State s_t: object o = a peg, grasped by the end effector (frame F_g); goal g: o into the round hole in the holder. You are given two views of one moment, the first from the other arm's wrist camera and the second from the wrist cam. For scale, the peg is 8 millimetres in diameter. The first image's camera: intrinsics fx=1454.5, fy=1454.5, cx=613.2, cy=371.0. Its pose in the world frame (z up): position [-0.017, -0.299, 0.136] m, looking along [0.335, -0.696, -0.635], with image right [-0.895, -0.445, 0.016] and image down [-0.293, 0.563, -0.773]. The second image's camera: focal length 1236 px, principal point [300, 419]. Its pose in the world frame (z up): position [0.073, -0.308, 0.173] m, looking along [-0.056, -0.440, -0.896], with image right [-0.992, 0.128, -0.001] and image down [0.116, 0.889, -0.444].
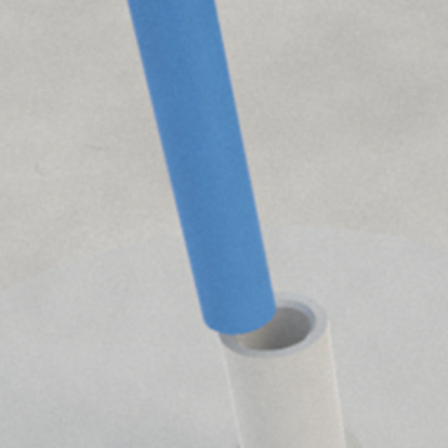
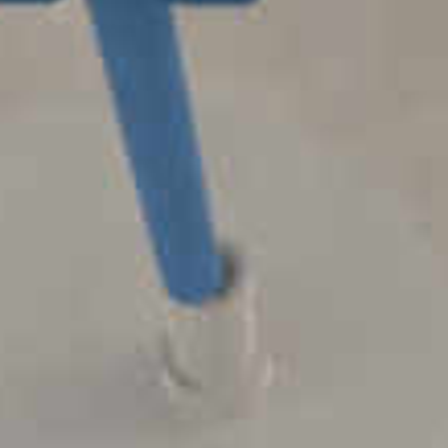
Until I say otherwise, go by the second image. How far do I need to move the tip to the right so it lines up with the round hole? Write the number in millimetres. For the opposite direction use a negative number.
2
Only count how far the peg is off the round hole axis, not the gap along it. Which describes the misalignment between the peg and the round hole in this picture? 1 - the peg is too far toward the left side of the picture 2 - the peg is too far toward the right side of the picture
1
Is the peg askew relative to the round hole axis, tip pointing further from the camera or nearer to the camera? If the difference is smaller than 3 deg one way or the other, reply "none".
none
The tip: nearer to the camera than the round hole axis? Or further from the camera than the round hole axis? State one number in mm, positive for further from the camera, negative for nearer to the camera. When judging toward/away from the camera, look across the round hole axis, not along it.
-3
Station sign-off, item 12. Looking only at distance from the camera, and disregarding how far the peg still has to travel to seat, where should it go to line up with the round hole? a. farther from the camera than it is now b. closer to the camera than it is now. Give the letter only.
a
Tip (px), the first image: [240, 316]
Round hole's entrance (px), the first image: [273, 324]
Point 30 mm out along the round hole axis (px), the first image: [233, 85]
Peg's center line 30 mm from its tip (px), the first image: [185, 66]
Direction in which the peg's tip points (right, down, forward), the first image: [0.02, 0.79, 0.61]
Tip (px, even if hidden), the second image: [192, 279]
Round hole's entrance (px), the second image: [204, 269]
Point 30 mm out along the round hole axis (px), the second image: [185, 120]
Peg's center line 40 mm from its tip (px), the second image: [143, 63]
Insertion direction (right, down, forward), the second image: [0.00, 0.44, 0.90]
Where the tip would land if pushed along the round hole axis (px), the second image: [193, 290]
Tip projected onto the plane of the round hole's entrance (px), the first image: [244, 334]
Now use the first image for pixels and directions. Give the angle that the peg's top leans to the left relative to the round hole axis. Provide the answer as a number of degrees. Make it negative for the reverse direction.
2
